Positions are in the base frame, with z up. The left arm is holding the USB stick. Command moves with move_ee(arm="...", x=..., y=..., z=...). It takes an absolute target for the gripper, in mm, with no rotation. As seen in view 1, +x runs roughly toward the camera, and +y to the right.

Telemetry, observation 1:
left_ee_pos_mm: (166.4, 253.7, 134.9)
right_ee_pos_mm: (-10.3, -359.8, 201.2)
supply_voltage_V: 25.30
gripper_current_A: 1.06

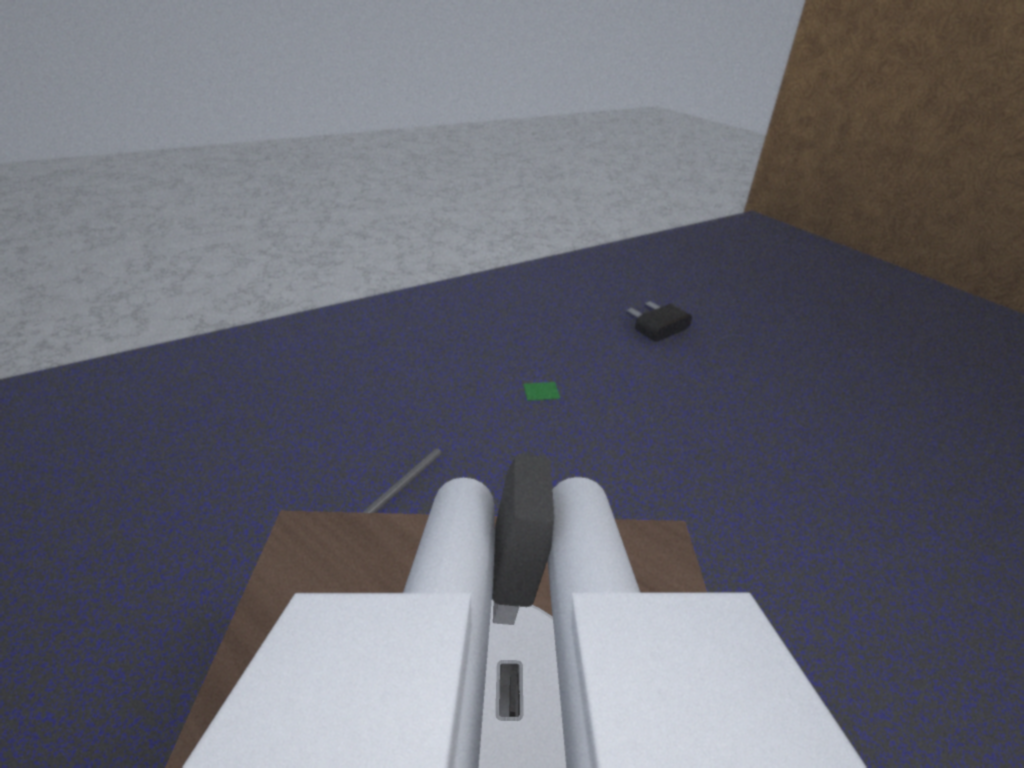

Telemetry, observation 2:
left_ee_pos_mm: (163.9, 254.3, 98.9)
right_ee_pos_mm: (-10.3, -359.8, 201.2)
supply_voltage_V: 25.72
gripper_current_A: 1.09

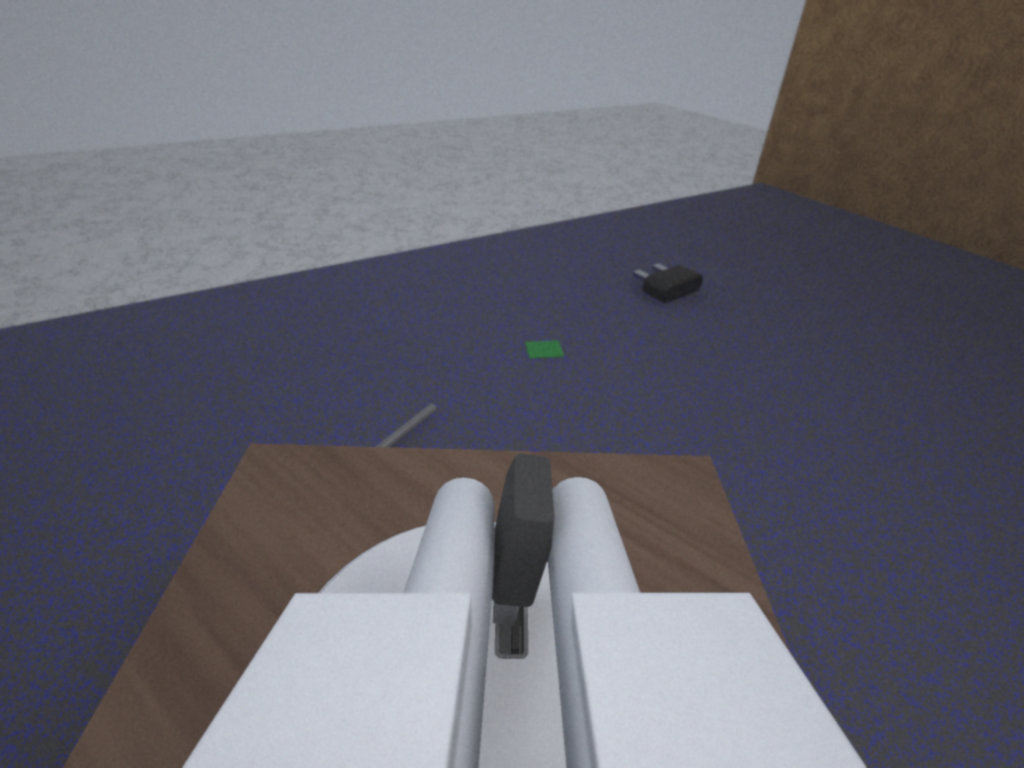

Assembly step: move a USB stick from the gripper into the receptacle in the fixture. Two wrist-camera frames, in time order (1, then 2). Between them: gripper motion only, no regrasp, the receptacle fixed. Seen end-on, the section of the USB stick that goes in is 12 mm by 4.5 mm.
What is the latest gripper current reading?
1.09 A
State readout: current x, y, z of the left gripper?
(163.9, 254.3, 98.9)
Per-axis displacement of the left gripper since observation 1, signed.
(-2.5, 0.6, -36.0)
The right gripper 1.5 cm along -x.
move_ee(arm="right", x=-25.3, y=-359.8, z=201.2)
